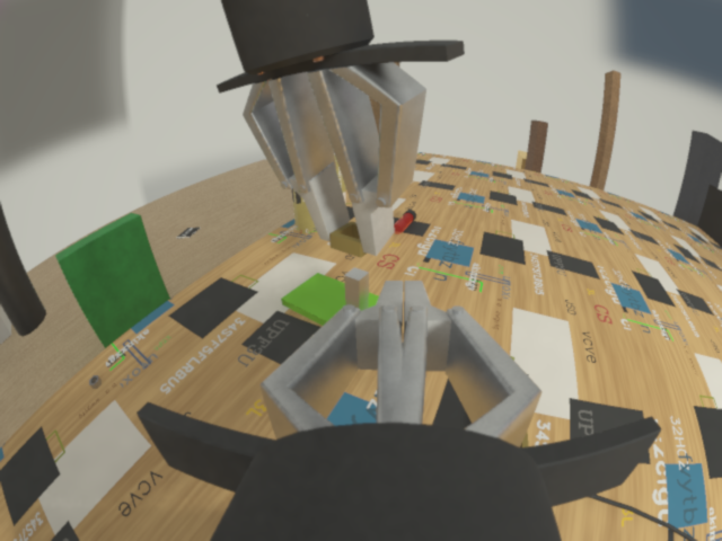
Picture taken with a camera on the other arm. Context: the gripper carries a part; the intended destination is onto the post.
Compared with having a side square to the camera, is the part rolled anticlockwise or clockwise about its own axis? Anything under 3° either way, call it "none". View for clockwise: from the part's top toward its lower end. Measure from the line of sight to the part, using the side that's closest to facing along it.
Clockwise

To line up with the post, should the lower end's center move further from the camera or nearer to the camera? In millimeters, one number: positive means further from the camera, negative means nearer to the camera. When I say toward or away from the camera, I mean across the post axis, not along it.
0.0

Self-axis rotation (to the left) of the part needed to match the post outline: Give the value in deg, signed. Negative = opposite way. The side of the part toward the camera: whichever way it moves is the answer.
0.0

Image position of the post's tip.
(356, 273)

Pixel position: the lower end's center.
(356, 245)

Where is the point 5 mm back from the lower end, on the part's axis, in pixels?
(355, 238)

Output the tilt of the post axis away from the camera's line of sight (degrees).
57.1

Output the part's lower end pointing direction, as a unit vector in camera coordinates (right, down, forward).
[0.01, 0.84, 0.54]

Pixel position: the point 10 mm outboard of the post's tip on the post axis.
(356, 261)

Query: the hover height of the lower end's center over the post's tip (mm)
21.7

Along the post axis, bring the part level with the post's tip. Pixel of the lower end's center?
(356, 273)

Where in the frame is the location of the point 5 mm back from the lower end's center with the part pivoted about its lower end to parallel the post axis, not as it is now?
(355, 238)
